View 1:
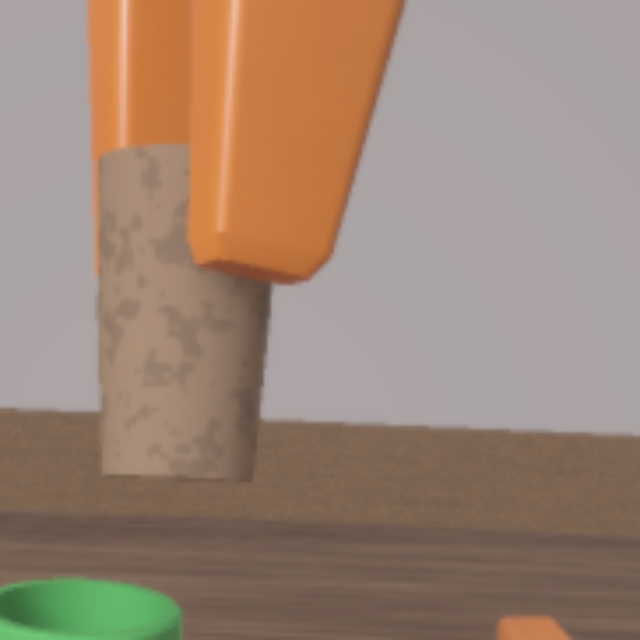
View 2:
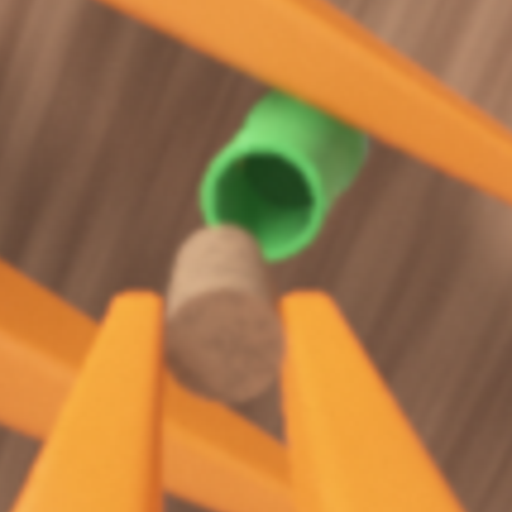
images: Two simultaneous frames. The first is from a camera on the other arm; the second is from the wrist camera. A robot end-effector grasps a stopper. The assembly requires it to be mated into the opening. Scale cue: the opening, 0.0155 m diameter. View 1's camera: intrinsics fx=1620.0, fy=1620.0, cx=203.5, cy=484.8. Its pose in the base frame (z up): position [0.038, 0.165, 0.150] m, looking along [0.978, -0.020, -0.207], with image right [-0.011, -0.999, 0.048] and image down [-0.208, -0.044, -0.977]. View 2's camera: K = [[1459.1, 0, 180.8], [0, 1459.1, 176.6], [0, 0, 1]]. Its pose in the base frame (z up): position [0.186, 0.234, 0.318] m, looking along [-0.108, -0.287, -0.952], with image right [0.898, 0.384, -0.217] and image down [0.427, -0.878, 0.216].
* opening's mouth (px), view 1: (78, 605)
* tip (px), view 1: (177, 478)
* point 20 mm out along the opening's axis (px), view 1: (85, 380)
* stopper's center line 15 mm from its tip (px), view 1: (184, 303)
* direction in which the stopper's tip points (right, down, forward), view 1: [-0.04, 1.00, -0.01]
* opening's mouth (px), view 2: (262, 201)
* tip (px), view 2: (221, 269)
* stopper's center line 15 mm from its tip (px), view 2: (223, 309)
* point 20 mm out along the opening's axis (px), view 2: (238, 235)
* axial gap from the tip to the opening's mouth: 12.0 mm
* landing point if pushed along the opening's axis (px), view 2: (237, 247)
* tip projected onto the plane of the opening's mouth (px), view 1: (171, 612)

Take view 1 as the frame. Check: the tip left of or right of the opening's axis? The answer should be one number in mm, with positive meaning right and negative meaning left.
8.2

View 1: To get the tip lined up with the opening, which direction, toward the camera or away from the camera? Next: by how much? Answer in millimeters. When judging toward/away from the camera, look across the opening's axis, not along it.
away, 0.9 mm

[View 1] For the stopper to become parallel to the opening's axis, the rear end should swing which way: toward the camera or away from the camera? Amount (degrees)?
toward, 13°

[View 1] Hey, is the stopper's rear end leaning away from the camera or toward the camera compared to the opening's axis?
away
